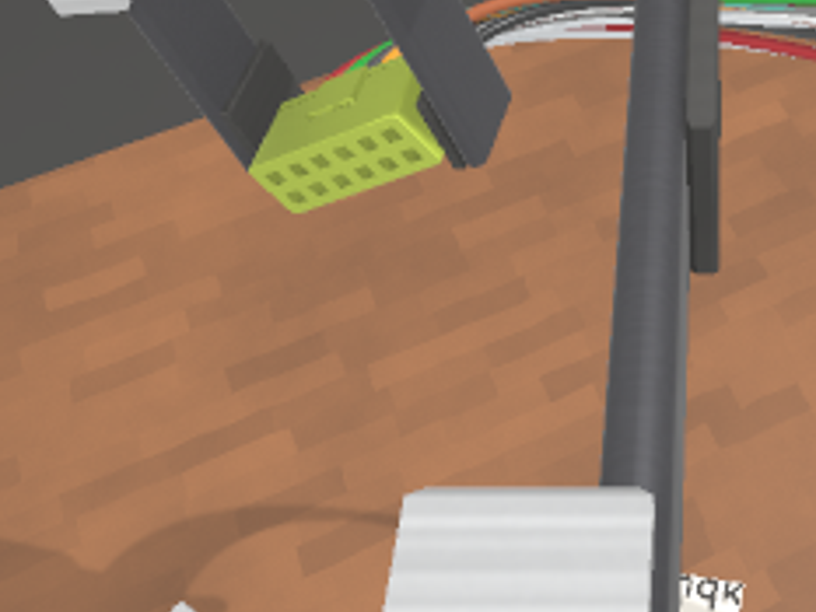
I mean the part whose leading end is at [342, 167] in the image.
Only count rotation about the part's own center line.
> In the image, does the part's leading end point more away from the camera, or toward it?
toward
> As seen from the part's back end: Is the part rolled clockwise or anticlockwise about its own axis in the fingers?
clockwise
